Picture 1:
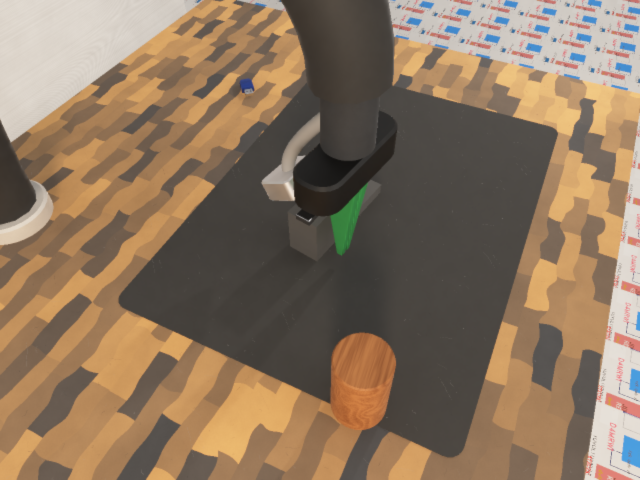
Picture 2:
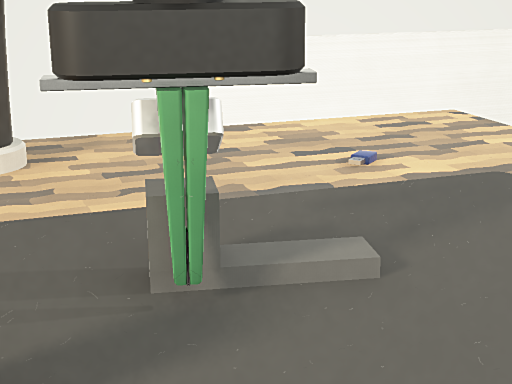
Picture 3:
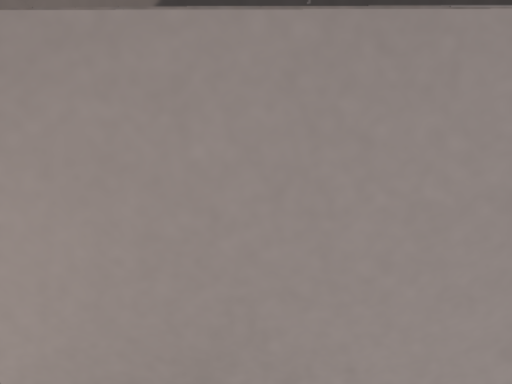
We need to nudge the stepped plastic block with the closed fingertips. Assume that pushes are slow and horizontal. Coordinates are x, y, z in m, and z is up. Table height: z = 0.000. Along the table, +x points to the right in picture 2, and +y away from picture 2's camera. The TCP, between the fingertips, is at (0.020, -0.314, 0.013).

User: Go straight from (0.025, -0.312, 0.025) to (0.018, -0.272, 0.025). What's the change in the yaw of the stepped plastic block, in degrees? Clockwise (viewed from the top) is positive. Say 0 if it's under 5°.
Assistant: 19
